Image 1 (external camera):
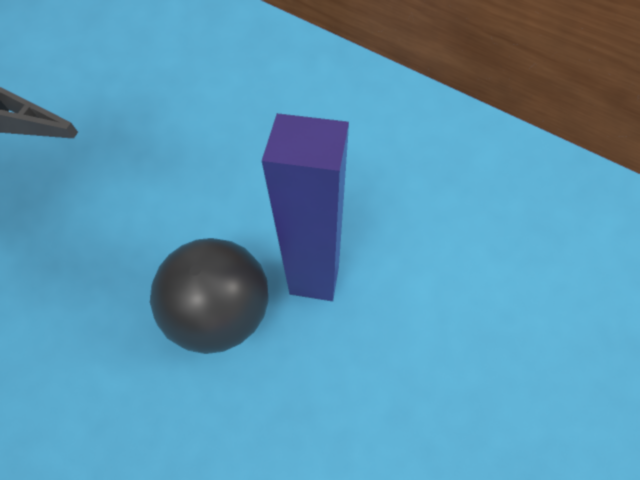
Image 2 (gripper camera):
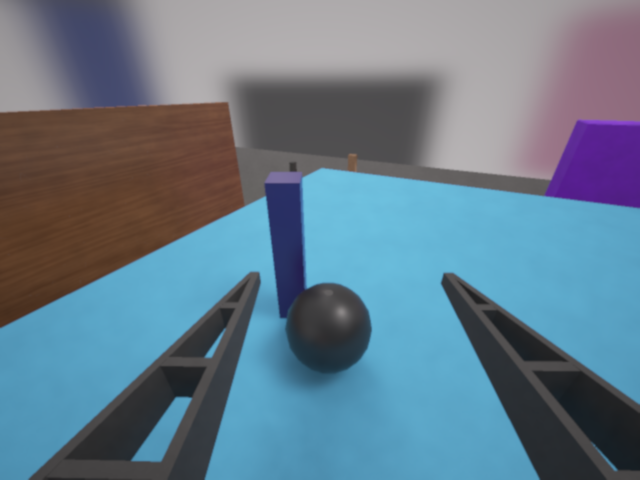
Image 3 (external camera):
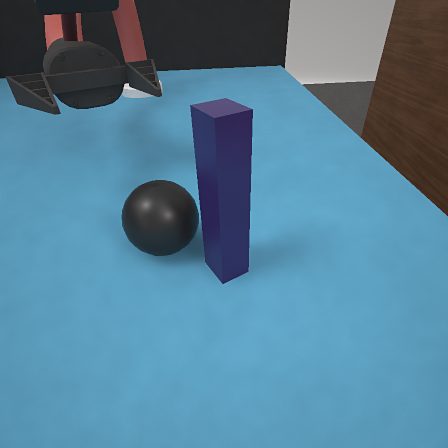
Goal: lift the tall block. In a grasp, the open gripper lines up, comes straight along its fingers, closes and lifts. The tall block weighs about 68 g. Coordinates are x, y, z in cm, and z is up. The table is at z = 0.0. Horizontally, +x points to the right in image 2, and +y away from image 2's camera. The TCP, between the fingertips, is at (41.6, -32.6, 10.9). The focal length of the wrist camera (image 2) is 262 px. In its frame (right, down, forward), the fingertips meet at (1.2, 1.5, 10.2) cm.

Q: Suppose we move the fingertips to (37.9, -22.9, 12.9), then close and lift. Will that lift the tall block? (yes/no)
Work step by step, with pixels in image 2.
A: Open fingertips: (231, 165) and (335, 165)
Their height above the table: 12.9 cm
Way in: clear.
Between the pads: nothing. They close 0.5 cm to the side of it.
Answer: no

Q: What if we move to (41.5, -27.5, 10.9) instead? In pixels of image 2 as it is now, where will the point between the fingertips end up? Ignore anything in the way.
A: (339, 221)

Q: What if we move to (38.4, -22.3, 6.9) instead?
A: (295, 238)

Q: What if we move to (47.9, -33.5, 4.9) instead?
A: (479, 388)

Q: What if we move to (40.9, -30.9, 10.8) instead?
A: (331, 256)
